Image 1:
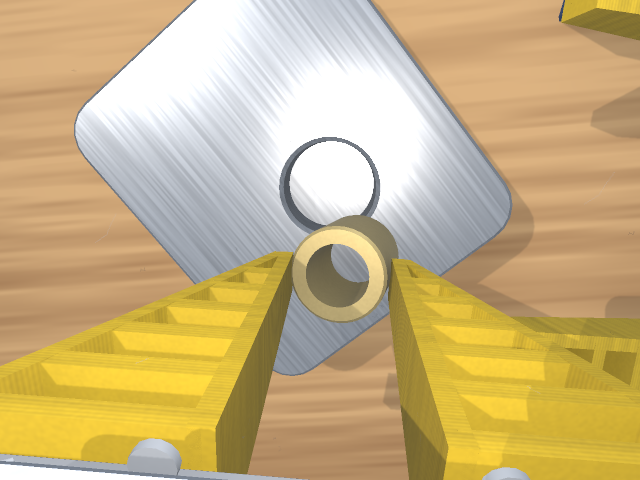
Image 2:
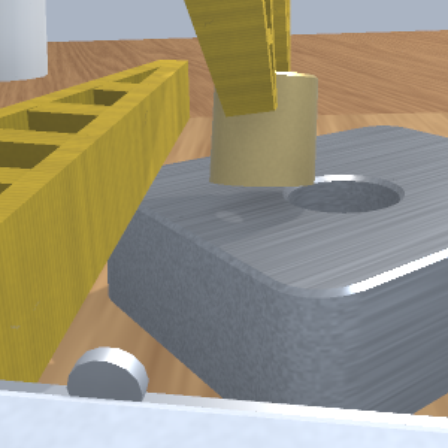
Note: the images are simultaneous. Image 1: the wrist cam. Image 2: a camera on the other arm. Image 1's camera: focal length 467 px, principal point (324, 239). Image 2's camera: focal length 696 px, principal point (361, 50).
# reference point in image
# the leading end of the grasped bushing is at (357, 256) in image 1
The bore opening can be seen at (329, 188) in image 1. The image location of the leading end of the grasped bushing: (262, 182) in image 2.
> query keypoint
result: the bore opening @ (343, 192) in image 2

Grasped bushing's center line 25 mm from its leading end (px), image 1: (337, 275)
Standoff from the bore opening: 5.4 mm
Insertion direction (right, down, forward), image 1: [0.05, -0.20, 0.98]

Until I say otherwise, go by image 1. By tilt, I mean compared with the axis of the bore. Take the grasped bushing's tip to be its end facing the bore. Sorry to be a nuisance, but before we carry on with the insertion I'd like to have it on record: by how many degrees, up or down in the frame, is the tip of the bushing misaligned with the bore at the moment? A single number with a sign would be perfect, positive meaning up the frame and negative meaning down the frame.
-2°

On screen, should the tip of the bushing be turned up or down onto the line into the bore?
up
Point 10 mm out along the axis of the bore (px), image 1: (328, 191)

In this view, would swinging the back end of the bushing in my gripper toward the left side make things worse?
Yes
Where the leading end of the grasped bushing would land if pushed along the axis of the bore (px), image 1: (356, 252)

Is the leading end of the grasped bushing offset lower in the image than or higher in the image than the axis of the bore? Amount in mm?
Lower, 19.5 mm

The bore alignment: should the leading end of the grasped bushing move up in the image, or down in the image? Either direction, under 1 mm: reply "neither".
Up
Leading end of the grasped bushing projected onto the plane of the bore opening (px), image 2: (262, 204)
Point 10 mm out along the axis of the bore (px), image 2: (344, 153)

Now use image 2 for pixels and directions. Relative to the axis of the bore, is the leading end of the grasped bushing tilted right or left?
Left
